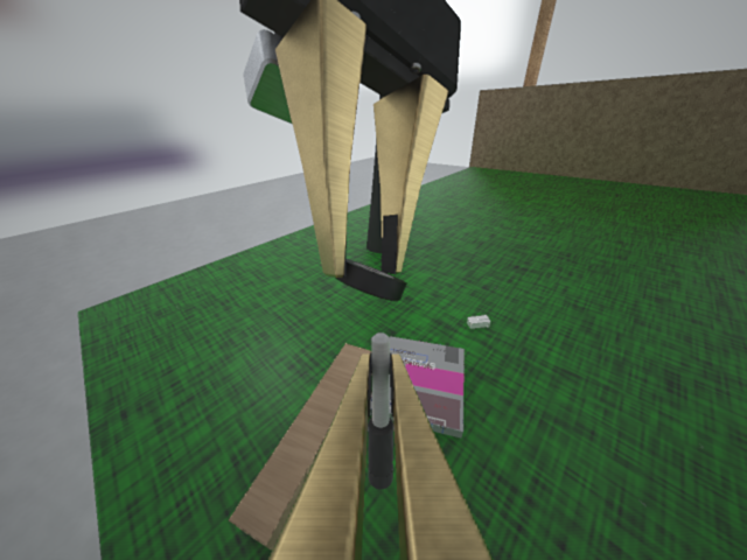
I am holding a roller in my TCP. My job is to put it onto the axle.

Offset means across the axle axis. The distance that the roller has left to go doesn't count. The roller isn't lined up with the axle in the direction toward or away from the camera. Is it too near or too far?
Too far
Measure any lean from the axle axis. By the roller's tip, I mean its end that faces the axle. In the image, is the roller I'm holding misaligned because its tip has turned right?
No
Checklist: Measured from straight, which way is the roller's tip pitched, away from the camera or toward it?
The tip is pitched 10° toward the camera.
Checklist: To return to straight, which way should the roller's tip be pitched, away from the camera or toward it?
The tip should be pitched 10° away from the camera.
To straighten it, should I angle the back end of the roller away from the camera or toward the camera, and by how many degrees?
Toward the camera, 10 degrees
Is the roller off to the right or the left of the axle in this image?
The left
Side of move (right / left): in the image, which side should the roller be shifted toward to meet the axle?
Right
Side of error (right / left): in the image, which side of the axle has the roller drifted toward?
Left
